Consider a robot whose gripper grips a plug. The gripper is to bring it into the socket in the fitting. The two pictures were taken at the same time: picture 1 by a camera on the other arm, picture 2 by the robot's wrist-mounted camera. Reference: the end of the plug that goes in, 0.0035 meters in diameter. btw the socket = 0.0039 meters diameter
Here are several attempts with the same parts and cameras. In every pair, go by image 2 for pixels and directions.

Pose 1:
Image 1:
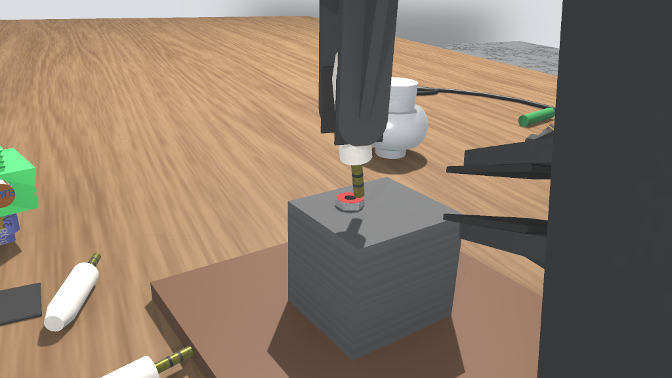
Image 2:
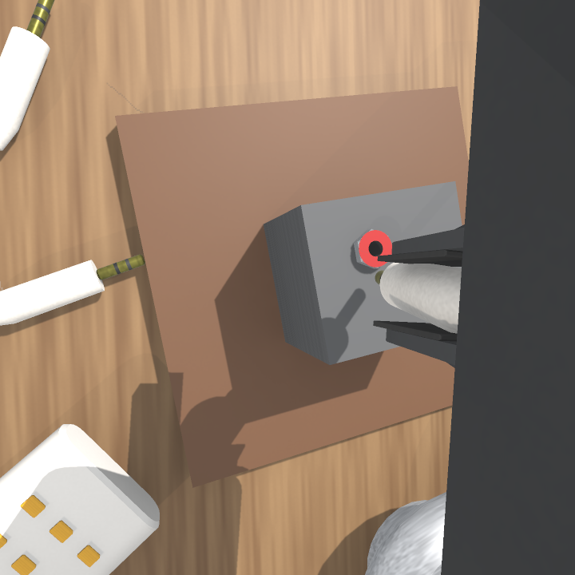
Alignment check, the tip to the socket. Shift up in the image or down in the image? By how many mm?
up, 7.0 mm
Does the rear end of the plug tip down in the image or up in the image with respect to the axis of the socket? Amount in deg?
down, 5°
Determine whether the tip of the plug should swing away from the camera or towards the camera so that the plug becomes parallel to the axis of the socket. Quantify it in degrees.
towards, 10°
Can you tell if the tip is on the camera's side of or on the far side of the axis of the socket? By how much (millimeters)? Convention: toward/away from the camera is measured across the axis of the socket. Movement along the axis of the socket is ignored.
camera's side, 0.8 mm
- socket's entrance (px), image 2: (375, 248)
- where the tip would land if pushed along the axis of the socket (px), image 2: (374, 277)
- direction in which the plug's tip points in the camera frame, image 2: [-0.11, -0.12, 0.99]
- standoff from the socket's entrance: 3.6 mm

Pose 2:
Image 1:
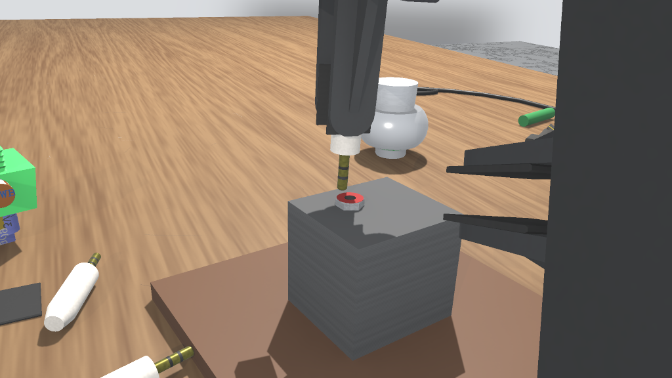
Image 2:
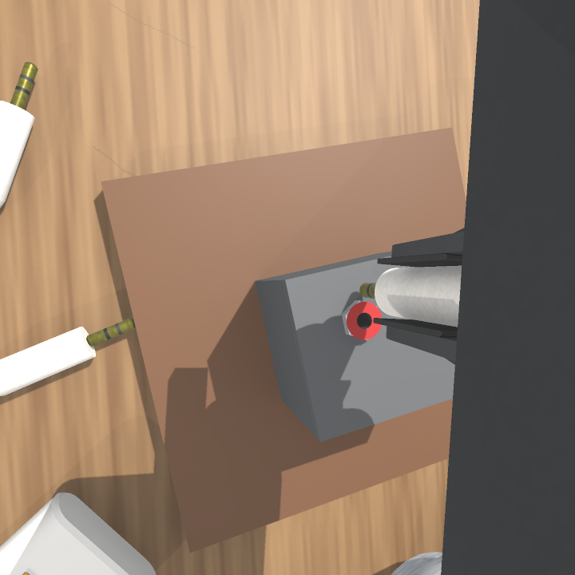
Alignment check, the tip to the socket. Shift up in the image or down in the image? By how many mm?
down, 7.2 mm
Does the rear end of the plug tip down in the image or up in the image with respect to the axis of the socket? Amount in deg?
down, 1°
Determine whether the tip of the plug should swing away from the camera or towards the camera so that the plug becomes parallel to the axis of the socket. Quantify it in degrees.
away, 2°
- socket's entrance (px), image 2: (364, 320)
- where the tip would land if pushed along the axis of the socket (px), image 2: (365, 290)
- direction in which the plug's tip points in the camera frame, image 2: [-0.28, -0.02, 0.96]
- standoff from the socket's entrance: 0.2 mm
